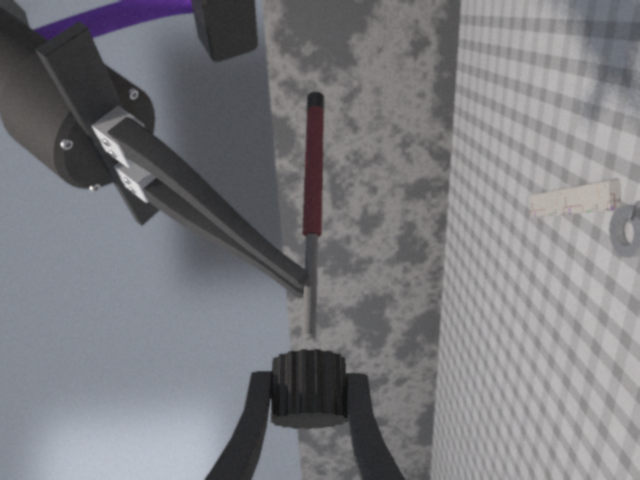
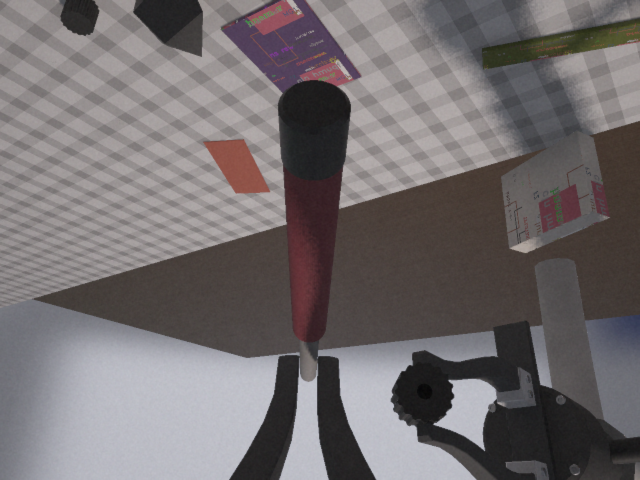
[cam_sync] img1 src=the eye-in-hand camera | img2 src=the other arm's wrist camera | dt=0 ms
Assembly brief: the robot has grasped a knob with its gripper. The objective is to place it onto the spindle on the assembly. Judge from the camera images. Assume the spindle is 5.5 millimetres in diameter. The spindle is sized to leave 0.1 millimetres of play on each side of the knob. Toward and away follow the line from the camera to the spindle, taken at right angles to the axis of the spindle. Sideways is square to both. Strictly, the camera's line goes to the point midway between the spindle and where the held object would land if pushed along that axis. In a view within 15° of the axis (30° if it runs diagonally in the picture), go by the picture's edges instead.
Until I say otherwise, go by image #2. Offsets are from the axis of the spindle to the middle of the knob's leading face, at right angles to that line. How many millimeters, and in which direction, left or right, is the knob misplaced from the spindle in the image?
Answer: 39.6 mm, right
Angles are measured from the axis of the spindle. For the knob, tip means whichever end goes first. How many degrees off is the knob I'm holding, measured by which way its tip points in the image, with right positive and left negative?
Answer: -2°
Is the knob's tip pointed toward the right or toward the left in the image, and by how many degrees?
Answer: Toward the left, 2°
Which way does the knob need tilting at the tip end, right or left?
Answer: Right
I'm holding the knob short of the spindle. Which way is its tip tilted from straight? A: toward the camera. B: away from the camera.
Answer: A
